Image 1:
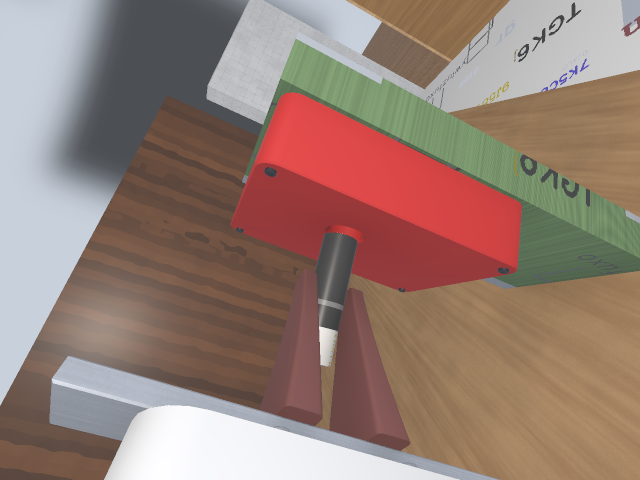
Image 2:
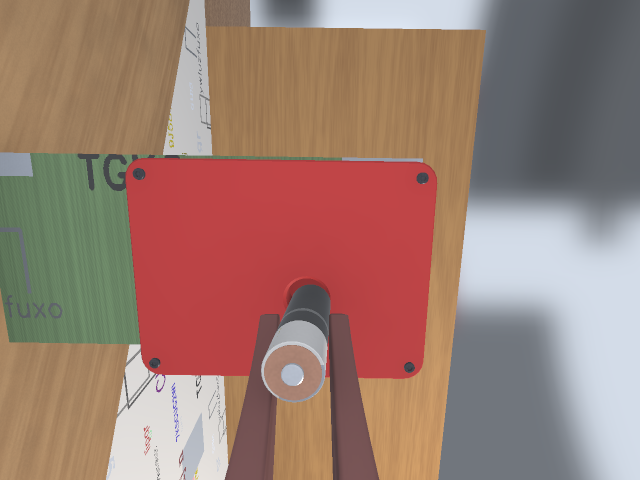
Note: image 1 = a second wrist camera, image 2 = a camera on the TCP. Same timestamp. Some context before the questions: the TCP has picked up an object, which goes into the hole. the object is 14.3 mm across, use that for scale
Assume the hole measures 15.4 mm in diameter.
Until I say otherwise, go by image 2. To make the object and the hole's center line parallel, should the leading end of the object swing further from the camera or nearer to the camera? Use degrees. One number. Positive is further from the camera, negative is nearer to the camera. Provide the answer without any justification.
-3
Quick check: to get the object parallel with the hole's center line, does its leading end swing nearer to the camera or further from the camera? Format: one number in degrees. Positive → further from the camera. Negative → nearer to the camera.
-3
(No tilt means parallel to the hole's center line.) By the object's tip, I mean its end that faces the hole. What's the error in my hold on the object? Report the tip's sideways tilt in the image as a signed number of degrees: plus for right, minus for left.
3°
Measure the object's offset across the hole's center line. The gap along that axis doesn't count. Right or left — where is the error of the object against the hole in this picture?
Right
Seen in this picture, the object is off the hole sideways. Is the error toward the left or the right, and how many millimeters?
Toward the right, 1.7 mm
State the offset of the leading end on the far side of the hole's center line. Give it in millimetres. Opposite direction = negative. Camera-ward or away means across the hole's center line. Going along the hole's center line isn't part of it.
0.5
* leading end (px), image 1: (340, 238)
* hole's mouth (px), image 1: (345, 234)
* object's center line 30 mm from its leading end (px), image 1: (324, 309)
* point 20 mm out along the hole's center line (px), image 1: (333, 279)
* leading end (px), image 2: (310, 303)
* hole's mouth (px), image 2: (306, 299)
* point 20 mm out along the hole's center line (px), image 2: (303, 322)
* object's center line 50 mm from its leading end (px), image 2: (292, 373)
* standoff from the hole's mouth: 2.4 mm
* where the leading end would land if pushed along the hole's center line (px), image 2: (311, 300)
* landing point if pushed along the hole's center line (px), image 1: (342, 232)
